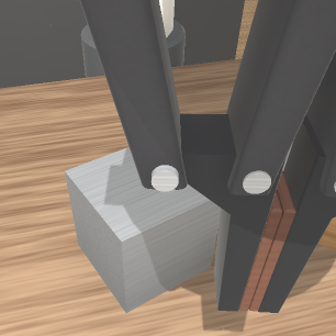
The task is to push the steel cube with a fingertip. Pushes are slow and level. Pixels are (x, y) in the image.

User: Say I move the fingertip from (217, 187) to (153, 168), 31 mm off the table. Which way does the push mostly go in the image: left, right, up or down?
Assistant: left

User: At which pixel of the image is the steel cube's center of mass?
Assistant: (142, 222)

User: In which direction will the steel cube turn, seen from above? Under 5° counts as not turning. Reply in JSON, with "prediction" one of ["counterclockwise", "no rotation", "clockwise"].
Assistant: {"prediction": "counterclockwise"}
